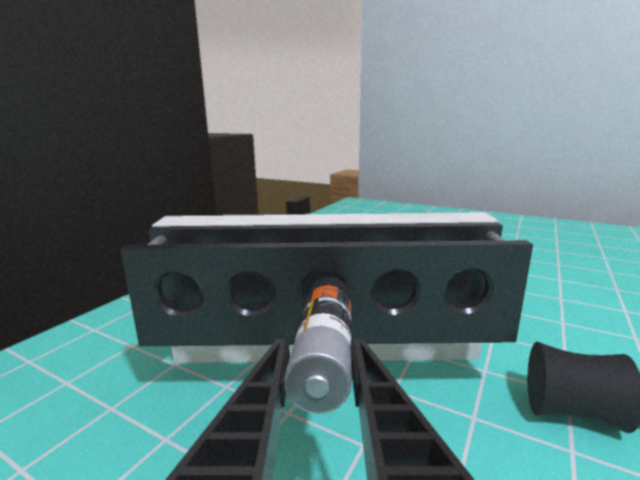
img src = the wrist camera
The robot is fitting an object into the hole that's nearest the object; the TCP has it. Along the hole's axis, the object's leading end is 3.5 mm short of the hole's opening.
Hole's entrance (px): [323, 292]
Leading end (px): [329, 296]
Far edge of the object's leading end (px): [330, 316]
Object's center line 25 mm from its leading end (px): [326, 321]
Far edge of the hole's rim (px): [323, 312]
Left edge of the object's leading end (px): [308, 296]
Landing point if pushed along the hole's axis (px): [329, 293]
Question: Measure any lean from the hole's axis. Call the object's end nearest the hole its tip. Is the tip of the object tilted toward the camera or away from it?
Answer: away
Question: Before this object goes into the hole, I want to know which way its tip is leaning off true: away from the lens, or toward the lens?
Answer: Away from the lens
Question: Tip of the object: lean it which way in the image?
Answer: Left
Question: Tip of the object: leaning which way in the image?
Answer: Right
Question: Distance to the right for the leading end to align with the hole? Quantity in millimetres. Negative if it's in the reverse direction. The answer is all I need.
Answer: -2.8
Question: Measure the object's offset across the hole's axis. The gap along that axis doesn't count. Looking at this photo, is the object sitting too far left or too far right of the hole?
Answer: It's sitting too far right.
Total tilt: 7 deg
